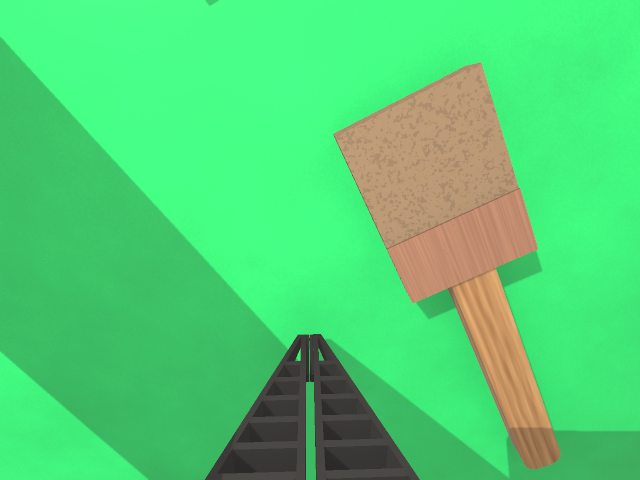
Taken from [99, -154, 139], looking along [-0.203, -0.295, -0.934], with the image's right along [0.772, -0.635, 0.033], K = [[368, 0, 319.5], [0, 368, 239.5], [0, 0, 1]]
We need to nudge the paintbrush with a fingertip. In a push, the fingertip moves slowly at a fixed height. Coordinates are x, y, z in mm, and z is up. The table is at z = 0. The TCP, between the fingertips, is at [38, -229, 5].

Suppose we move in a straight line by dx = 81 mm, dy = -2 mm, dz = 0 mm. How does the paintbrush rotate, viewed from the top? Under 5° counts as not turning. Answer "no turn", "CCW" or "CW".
CW
